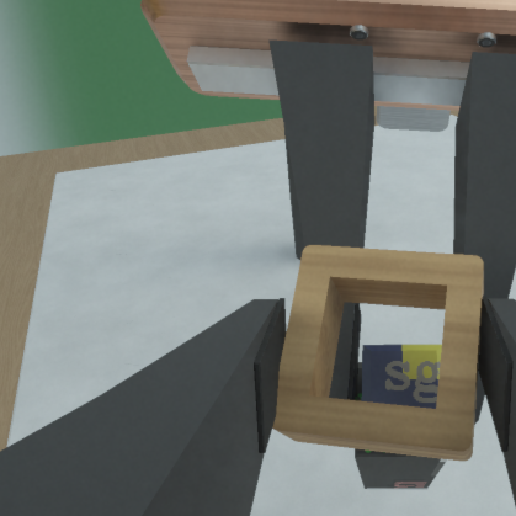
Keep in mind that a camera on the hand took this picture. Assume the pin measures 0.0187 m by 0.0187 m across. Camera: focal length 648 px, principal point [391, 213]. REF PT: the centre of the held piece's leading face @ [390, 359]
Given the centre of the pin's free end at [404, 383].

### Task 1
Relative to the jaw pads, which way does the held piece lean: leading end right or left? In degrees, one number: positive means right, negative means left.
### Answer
8

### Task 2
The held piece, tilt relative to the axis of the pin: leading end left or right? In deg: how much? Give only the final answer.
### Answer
8 degrees right

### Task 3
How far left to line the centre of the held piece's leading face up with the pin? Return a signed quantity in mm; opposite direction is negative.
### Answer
-3.2

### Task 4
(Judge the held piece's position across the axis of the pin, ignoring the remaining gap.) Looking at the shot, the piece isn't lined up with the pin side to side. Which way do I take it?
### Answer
Right

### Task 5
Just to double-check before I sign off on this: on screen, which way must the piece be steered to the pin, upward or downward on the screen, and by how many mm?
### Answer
Downward, 3.2 mm

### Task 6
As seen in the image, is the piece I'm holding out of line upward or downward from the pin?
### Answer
upward

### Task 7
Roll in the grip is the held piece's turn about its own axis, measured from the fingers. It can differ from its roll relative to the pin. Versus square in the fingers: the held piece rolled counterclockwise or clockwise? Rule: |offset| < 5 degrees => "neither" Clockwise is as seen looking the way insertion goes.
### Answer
clockwise

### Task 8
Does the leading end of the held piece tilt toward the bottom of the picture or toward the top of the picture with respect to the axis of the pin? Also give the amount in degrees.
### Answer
0 degrees

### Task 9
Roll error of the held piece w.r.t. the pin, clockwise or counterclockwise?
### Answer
clockwise

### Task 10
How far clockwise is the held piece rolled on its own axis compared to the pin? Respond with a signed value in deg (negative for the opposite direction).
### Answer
8

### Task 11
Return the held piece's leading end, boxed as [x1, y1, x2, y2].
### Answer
[289, 271, 483, 462]

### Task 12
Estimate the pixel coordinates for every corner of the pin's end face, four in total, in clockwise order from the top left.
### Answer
[371, 350], [436, 350], [439, 418], [370, 418]

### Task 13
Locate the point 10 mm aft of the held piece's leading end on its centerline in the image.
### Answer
[383, 346]

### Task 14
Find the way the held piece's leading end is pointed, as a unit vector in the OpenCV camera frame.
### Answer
[0.12, 0.45, 0.88]

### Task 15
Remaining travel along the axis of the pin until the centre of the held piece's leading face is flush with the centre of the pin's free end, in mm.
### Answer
Hard to tell from nearly end-on: probably 0 to 15 mm. A side view would settle it.

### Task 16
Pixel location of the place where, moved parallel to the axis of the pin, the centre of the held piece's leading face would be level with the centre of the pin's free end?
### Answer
[389, 369]

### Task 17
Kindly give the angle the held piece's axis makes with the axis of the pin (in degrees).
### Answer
8
